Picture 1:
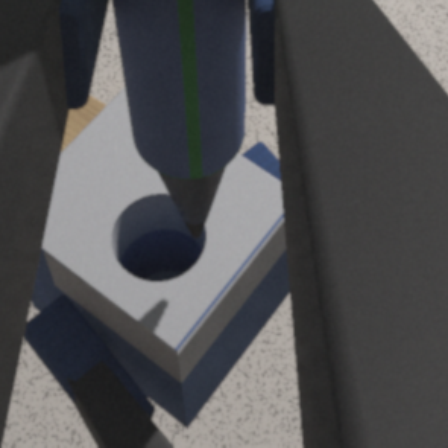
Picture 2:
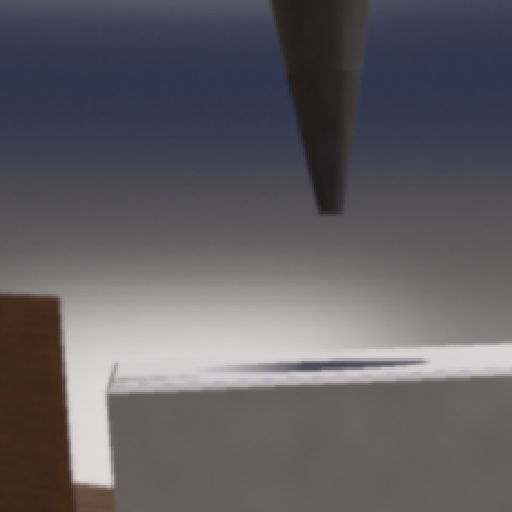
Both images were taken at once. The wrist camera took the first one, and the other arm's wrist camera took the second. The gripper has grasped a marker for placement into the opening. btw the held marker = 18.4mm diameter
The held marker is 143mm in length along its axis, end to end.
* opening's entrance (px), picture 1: x=159, y=236
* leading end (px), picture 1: x=196, y=233
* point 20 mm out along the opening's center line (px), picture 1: x=152, y=190
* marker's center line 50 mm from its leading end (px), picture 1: x=186, y=94
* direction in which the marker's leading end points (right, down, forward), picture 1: [-0.01, 0.59, 0.80]
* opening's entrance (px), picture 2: x=312, y=365
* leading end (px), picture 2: x=330, y=214
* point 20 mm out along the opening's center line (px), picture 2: x=299, y=110
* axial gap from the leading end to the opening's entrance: 12 mm
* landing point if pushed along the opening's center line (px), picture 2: x=338, y=370
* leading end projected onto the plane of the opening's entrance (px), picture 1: x=198, y=258
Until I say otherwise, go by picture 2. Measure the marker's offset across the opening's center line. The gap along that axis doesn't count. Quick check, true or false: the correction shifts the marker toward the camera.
False
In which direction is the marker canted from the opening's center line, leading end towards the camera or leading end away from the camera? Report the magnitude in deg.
0 deg
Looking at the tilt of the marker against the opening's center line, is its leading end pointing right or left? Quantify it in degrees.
0 deg
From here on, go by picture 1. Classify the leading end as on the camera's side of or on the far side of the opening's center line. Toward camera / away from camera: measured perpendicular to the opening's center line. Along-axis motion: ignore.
camera's side
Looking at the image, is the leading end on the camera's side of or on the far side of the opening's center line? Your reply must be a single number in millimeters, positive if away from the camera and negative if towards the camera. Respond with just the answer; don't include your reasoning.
-6
